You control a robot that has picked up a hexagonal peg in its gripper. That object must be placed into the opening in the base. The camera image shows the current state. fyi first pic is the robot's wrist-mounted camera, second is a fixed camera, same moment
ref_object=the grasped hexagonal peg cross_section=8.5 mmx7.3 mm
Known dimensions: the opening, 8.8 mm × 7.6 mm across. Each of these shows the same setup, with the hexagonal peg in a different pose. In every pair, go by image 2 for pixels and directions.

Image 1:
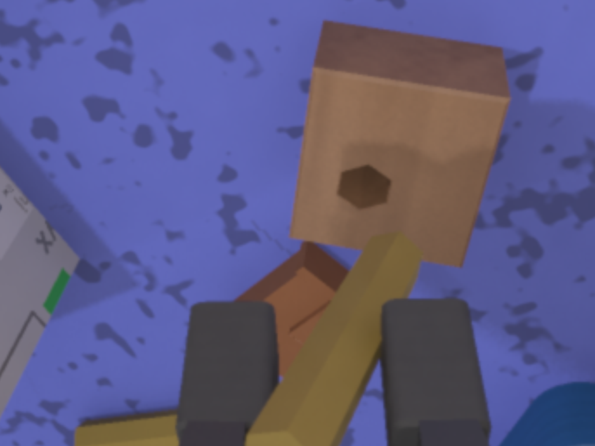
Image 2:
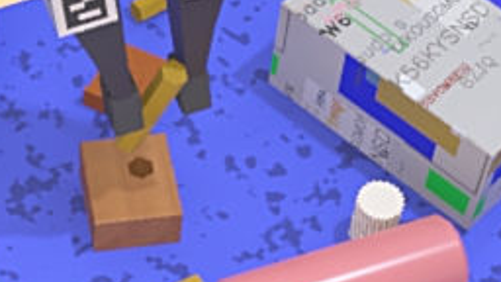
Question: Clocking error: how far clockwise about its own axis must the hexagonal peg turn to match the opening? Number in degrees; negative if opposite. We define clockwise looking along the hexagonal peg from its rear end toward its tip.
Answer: 1

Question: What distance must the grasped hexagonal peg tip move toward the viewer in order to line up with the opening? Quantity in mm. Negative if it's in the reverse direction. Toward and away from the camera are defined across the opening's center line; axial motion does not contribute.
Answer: -2

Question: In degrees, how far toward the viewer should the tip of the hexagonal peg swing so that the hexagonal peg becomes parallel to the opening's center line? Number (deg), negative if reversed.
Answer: 9

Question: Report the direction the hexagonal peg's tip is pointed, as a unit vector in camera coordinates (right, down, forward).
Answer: [-0.33, 0.29, 0.90]

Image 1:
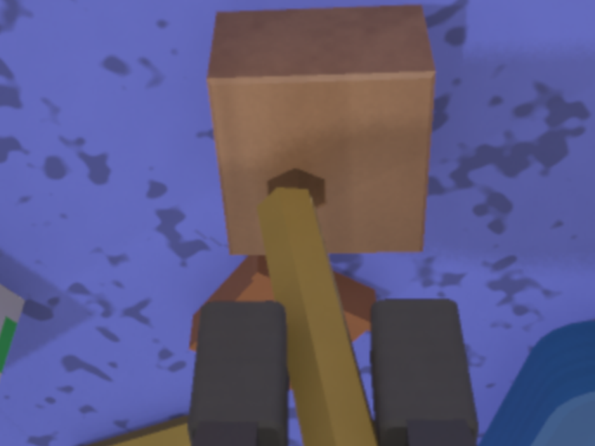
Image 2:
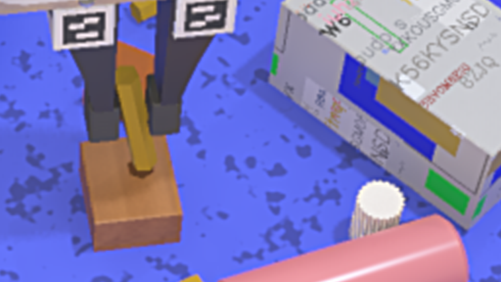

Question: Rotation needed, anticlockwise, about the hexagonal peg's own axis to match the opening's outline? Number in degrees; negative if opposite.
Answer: -14

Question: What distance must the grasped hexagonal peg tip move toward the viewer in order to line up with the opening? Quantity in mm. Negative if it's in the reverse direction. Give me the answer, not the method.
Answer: 1

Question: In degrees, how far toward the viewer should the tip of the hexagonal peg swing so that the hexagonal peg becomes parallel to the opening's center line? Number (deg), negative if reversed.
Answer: 2

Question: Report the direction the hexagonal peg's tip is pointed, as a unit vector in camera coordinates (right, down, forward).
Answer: [0.12, 0.43, 0.89]

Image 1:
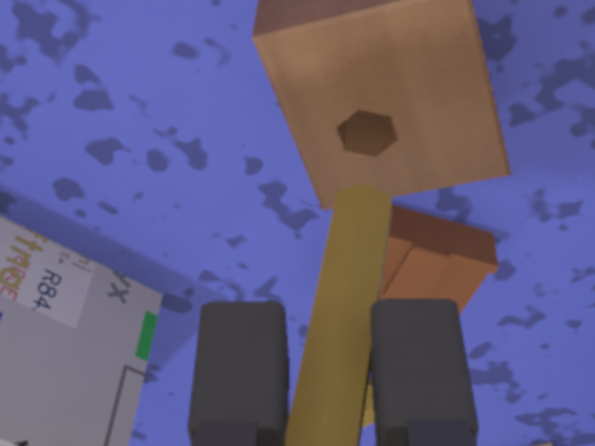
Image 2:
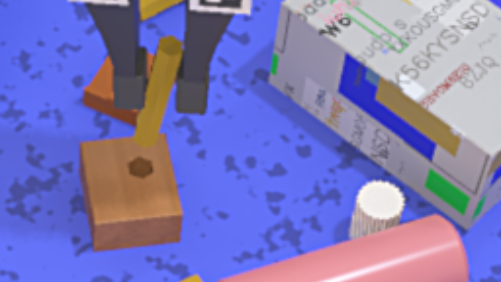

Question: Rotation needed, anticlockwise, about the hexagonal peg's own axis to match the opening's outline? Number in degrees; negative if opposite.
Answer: 15

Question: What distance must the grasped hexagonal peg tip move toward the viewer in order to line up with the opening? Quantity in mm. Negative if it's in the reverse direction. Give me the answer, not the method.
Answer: 5

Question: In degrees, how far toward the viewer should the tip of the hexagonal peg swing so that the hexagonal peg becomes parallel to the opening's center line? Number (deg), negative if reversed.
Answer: -1

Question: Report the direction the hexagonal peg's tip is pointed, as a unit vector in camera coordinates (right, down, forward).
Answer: [-0.18, 0.47, 0.87]
